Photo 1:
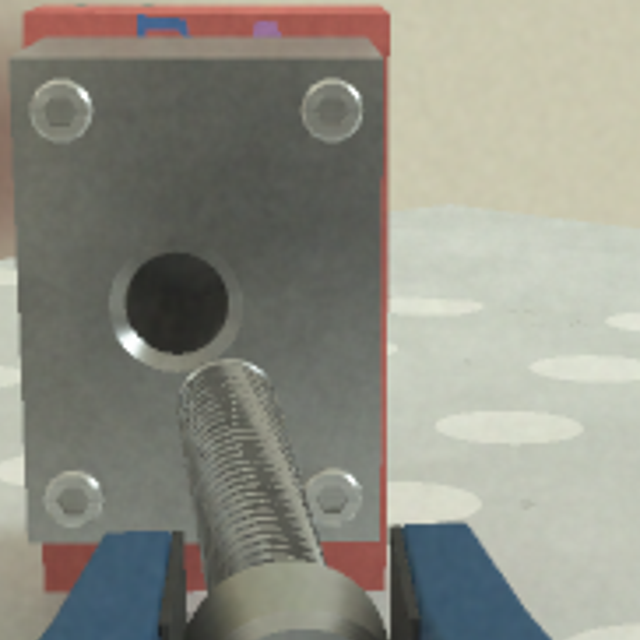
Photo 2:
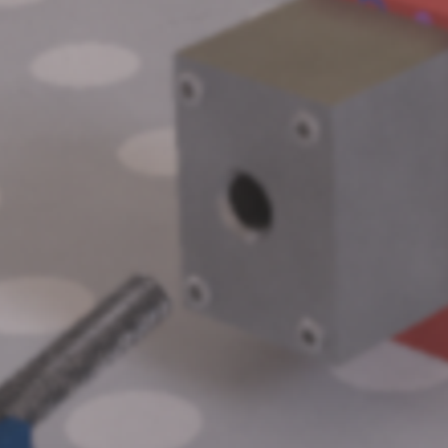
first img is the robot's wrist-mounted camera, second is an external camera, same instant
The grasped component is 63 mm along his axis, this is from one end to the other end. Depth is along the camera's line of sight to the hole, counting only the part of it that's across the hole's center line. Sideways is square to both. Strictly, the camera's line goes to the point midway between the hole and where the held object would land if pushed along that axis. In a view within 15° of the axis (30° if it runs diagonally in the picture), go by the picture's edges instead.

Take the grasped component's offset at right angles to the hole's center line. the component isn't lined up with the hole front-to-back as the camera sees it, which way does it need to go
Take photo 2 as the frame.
back, away from the camera
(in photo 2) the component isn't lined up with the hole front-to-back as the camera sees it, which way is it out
forward, toward the camera
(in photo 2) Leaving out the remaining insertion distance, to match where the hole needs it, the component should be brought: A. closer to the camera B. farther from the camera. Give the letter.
B
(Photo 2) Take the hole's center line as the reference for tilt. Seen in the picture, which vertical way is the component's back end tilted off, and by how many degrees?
Down, 10°
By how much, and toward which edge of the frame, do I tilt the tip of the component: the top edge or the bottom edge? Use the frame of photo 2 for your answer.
10° toward the bottom edge
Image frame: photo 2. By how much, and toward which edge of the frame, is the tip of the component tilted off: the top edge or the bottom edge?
10° toward the top edge
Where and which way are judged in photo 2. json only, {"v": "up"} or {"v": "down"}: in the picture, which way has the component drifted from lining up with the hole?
{"v": "down"}
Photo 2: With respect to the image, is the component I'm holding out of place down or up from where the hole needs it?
down
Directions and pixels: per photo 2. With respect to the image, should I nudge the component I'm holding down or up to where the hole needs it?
up
